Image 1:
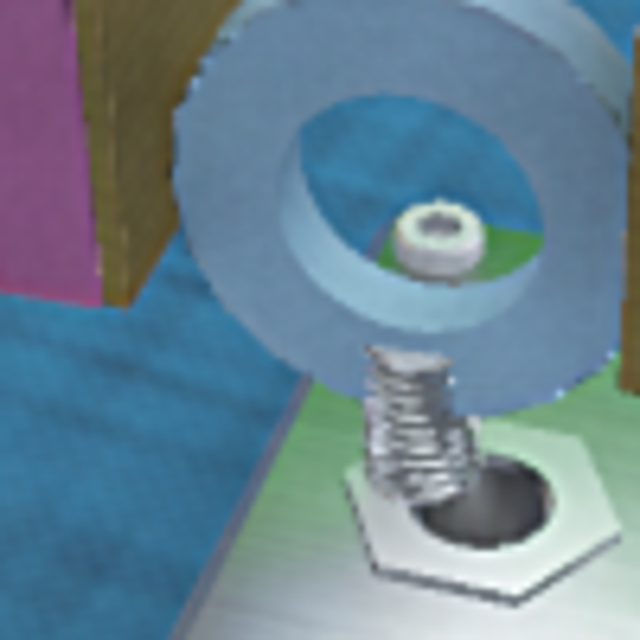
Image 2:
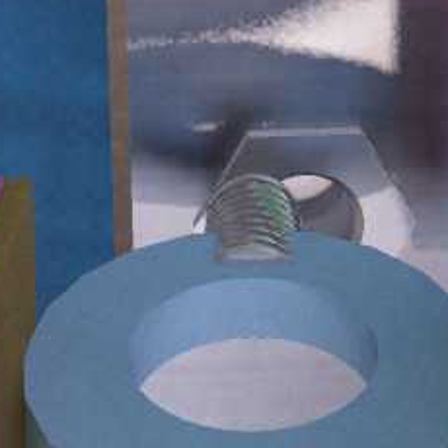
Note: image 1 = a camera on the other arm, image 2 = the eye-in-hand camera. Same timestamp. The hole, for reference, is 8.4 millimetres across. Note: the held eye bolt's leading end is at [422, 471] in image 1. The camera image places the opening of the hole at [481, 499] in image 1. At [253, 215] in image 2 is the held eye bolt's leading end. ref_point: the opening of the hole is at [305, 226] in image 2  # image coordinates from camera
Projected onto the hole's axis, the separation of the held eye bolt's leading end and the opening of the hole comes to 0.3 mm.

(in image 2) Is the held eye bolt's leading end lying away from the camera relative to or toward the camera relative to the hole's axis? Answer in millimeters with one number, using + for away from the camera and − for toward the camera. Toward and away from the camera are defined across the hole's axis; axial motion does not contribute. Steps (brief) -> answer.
Image 2: tip at [253, 215], hole at [305, 226]
Image 1: tip at [422, 471], hole at [481, 499]
Let g be the gap along the axis, d the offset away from image 2's camera, and s the offset to the right in image 2
s ≈ -4.2 mm
In image 2 it looks -1.5 mm out along the axis: 0.5 g + 0.87 d + 0.03 s = -1.5
In image 1 it looks 1.7 mm out along the axis: 0.76 g - 0.65 d - 0.08 s = 1.7
Solving: g = 0.3 mm, d = -1.8 mm
Final answer: -1.8

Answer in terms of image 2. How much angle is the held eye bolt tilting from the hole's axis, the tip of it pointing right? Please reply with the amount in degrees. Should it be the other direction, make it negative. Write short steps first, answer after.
Tip at [253, 215]
20 mm back along its center line: [253, 365]
If it were straight, that would be at [266, 364]
The difference has a component of 13.2 px left
At about 14.59 px/mm, that's 13.2 / 14.59 = 0.9 mm
Its rear end leans asin(0.9 / 20) = 3° that way, so its tip points right
Final answer: 3

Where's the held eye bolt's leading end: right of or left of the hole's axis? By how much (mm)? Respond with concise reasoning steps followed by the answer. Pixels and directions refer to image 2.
Tip at [253, 215], hole at [305, 226]
Gap along the axis ≈ 0.3 mm
Pushed straight in, it lands at [253, 213]
Its miss has a component of 50.7 px left
Scale that way ≈ 12.04 px/mm
Offset = 50.7 / 12.04 = 4.2 mm
Final answer: left, 4.2 mm
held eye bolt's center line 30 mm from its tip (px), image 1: [417, 73]
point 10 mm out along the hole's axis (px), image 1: [488, 378]
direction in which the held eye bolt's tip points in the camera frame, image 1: [0.06, 0.68, 0.73]
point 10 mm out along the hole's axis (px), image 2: [316, 294]
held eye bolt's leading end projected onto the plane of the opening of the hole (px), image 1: [422, 474]
